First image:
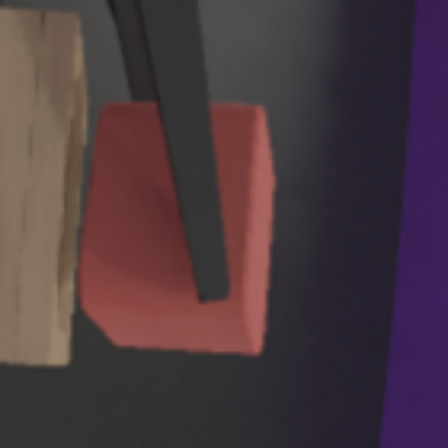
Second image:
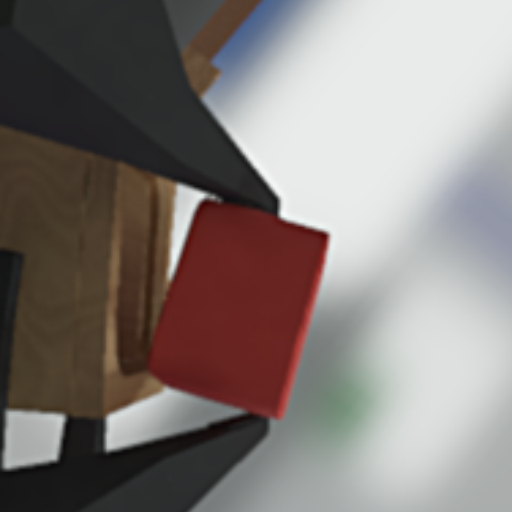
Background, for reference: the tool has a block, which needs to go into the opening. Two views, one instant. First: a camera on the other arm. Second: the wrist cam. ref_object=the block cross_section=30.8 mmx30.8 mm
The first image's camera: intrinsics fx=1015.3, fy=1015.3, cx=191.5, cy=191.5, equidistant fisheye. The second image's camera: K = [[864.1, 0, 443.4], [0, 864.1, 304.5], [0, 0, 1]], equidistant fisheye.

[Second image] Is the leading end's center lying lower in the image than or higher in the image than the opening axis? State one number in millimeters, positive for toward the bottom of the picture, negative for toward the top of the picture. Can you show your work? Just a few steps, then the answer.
Leading end at (182, 296), opening at (145, 265)
Gap along the axis ≈ 6.3 mm
Pushed straight in, it lands at (147, 294)
Its miss has a component of 29.1 px toward the bottom of the picture
Scale that way ≈ 5.81 px/mm
Offset = 29.1 / 5.81 = 5.0 mm
Final answer: 5.0
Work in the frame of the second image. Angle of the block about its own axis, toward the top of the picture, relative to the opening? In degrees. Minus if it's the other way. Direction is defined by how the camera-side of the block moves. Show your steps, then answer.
Across its leading end, its midline runs from (157, 378) to (207, 217)
Matched to the opening, that would run from (160, 378) to (205, 214)
So it's rolled about 11° toward the top of the picture
Final answer: 11
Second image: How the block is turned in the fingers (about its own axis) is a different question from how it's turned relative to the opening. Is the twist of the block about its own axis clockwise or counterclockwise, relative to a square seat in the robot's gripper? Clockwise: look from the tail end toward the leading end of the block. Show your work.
Across its leading end, its midline runs from (157, 378) to (207, 217)
Square in the fingers, that would run from (160, 378) to (205, 214)
So it's rolled about 11° clockwise
Final answer: clockwise
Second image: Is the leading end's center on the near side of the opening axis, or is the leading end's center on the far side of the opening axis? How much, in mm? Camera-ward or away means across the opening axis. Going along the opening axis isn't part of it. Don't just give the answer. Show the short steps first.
The second image: leading end at (182, 296), opening at (145, 265)
The first image: leading end at (110, 228), opening at (71, 210)
Let g be the gap along the axis, d the offset away from the second image's camera, and s the offset downward in the second image
s ≈ 5.0 mm
In the second image it looks 6.7 mm out along the axis: 0.98 g + 0.22 d = 6.7
In the first image it looks 2.1 mm across the axis (down is positive): 0.99 d - 0.11 s = 2.1
Solving: g = 6.2 mm, d = 2.7 mm
Final answer: far side, 2.7 mm
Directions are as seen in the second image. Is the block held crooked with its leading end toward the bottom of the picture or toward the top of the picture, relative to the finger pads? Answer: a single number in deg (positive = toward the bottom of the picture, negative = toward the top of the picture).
-12
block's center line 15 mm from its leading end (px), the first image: (210, 232)
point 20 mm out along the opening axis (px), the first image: (200, 220)
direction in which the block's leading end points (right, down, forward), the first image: [-0.99, -0.04, 0.15]
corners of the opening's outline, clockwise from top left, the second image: (131, 151), (170, 184), (158, 357), (116, 366)
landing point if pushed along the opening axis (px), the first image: (68, 225)
